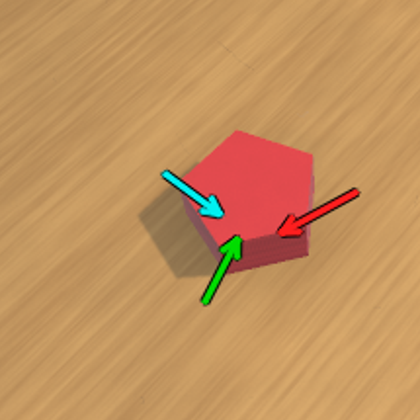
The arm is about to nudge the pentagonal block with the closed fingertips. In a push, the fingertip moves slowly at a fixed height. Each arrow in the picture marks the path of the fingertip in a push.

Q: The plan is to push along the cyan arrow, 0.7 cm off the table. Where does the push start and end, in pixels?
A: From (165, 174) to (219, 214)

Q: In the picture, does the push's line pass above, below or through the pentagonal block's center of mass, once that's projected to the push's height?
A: Below it

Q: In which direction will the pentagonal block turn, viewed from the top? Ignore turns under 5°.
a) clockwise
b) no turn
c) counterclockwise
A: c
